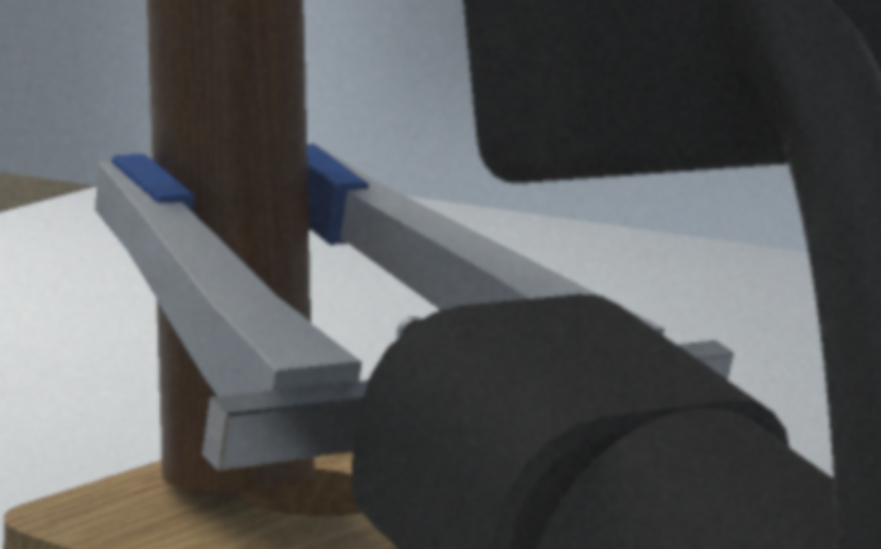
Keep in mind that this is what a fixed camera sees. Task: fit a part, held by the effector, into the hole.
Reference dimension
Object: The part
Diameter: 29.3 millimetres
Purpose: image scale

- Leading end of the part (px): (238, 473)
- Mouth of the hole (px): (309, 490)
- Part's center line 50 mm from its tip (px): (231, 213)
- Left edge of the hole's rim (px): (232, 485)
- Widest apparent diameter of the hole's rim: 156 px
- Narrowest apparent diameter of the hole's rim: 48 px
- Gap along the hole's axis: 3 mm
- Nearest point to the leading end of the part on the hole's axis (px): (310, 475)
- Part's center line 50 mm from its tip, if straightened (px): (252, 217)
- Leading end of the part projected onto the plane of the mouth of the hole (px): (237, 489)

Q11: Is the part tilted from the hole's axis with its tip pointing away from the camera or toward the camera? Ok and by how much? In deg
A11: Toward, 4 degrees

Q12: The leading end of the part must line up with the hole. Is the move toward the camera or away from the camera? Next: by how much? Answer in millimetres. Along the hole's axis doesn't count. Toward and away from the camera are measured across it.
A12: Away, 2 mm

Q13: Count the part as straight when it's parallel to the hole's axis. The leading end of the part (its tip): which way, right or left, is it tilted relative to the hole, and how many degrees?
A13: Right, 5°

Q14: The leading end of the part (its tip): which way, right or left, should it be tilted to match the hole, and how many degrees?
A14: Left, 5°
